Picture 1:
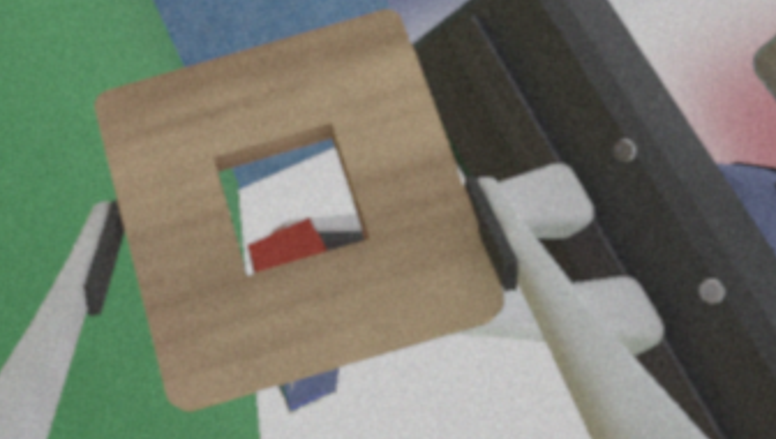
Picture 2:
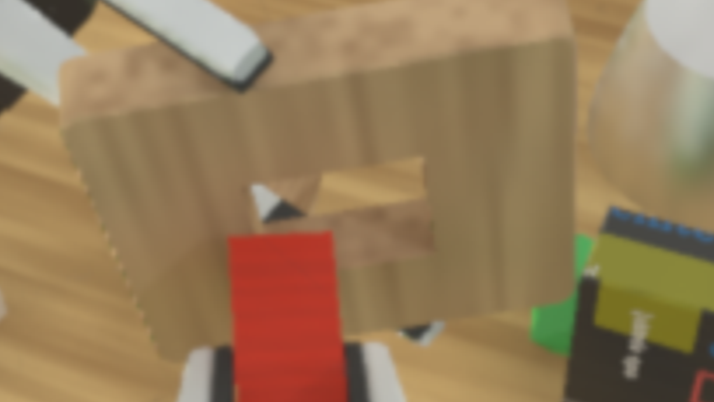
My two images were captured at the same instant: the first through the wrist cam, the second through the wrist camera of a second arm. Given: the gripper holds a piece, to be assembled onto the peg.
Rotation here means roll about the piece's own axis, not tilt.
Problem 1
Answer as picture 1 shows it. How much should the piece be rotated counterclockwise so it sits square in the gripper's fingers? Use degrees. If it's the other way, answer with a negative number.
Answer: -13
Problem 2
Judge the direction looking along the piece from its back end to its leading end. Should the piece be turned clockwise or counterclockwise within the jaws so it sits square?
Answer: clockwise
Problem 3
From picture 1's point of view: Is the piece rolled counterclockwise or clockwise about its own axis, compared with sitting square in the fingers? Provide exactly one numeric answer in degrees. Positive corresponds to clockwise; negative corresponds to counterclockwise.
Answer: -13
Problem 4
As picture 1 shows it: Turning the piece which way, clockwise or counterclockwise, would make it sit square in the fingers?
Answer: clockwise
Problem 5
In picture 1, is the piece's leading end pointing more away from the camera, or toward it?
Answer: away
